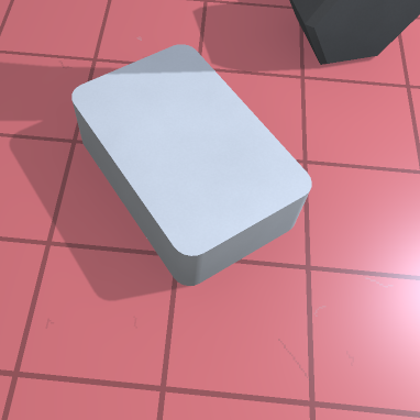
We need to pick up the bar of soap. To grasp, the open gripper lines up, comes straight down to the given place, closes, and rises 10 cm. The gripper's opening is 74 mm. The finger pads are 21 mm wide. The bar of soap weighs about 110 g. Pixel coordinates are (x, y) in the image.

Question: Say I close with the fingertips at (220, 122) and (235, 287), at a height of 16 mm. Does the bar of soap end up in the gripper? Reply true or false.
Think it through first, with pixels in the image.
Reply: Way in: a finger hits the bar of soap at (244, 104).
Answer: false
